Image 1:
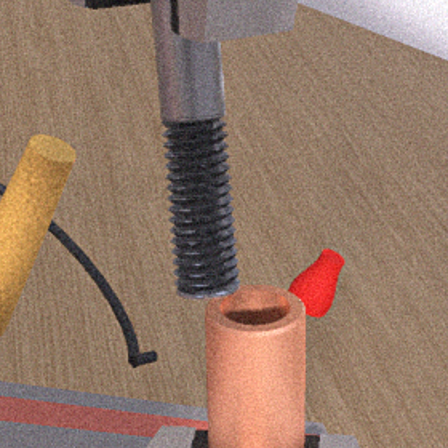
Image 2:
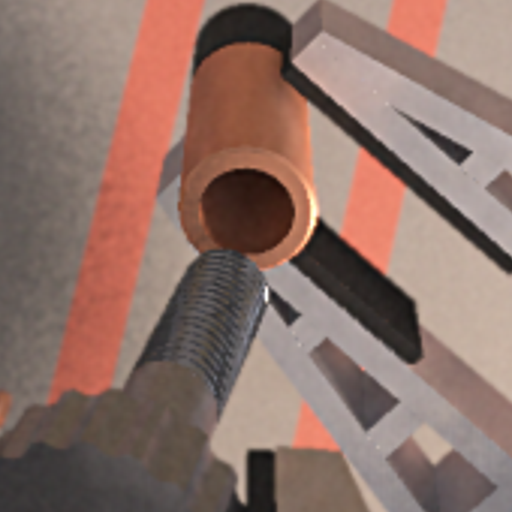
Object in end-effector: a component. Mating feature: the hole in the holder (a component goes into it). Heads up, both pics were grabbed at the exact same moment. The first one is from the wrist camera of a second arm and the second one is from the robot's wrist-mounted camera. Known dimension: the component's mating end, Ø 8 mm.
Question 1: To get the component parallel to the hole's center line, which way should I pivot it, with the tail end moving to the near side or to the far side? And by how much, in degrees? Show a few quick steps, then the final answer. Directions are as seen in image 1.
If it were straight, the component would be seen about 62° from end-on
It's seen about 73° from end-on
Its tail end leans 73 - 62 = 11° to the far side, so its tip points to the near side
So: near side, 11 degrees
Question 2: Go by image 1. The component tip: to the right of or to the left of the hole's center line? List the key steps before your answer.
Tip at (208, 290), hole at (255, 306)
Gap along the axis ≈ 3.4 mm
Pushed straight in, it lands at (208, 315)
Its miss has a component of 46.7 px left
Scale that way ≈ 8.19 px/mm
Offset = 46.7 / 8.19 = 5.7 mm
So: left
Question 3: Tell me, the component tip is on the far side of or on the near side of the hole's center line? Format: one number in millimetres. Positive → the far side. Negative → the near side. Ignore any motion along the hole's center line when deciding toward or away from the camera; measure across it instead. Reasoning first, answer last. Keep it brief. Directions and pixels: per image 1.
Image 1: tip at (208, 290), hole at (255, 306)
Image 2: tip at (226, 287), hole at (246, 211)
Let g be the gap along the axis, d the offset away from image 1's camera, and s the offset to the right in image 1
s ≈ -5.7 mm
In image 1 it looks 2.0 mm out along the axis: 0.87 g + 0.49 d + 0.01 s = 2.0
In image 2 it looks -1.7 mm across the axis (right is positive): -0.83 d + 0.56 s = -1.7
Solving: g = 3.4 mm, d = -1.8 mm
So: -1.8
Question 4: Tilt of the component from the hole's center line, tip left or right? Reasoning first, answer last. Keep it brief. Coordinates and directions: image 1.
Tip at (208, 290)
30 mm back along its center line: (186, 40)
If it were straight, that would be at (201, 45)
The difference has a component of 16.7 px left
At about 8.79 px/mm, that's 16.7 / 8.79 = 1.9 mm
Its tail end leans asin(1.9 / 30) = 4° that way, so its tip points right
So: right
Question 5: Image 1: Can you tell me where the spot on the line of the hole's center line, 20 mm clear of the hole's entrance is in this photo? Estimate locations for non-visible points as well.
(253, 153)
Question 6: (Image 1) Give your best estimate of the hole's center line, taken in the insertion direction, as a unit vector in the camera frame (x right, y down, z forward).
[0.01, 0.96, 0.27]
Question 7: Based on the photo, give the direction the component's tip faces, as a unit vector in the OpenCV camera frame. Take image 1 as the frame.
[0.08, 0.99, 0.08]
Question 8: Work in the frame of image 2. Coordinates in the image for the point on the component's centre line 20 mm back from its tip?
(172, 400)
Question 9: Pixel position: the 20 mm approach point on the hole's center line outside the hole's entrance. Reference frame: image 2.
(245, 329)
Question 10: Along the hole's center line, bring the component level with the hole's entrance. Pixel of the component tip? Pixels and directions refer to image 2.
(227, 268)
